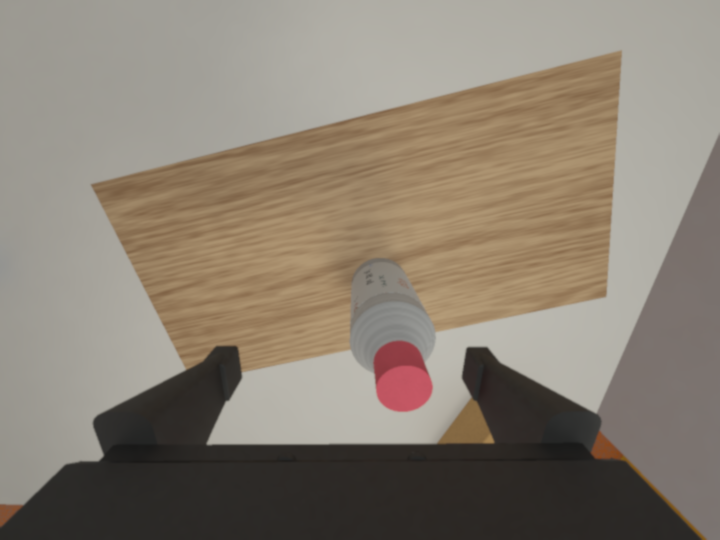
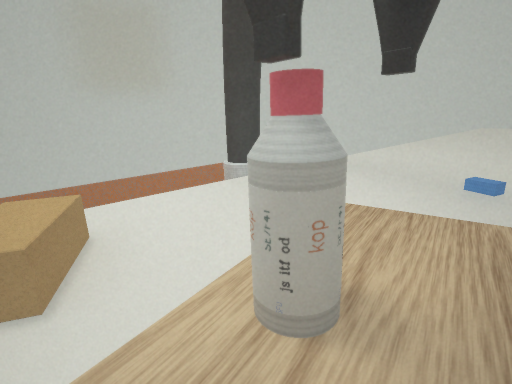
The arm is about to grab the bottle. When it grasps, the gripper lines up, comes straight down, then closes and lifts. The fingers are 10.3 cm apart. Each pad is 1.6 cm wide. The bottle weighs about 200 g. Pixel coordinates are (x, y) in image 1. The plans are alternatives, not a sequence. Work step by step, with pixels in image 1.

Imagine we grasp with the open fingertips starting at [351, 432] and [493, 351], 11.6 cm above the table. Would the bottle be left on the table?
Way in: clear.
Between the pads: nothing. They close 0.8 cm to the side of it.
Answer: Yes

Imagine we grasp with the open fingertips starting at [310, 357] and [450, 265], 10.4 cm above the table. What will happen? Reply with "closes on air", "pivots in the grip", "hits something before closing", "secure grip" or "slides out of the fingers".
Way in: clear.
The fingers overlap it by 1.3 cm from their tips.
They meet a corner or a slope.
That's too steep for friction to hold.
Answer: slides out of the fingers
